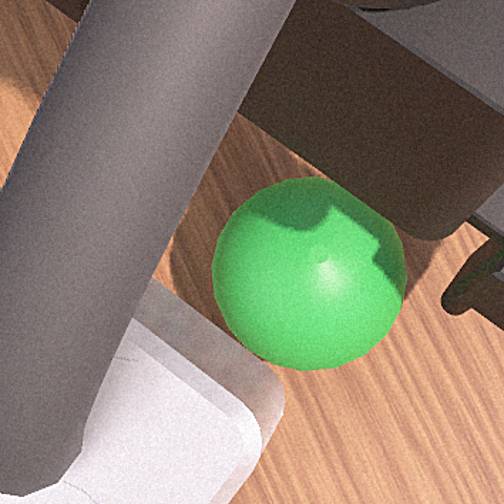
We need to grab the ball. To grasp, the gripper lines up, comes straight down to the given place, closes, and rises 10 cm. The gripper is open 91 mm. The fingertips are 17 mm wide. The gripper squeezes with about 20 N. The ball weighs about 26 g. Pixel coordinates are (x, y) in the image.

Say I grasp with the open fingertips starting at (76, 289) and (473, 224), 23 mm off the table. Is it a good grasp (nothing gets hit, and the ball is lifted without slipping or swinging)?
Yes.
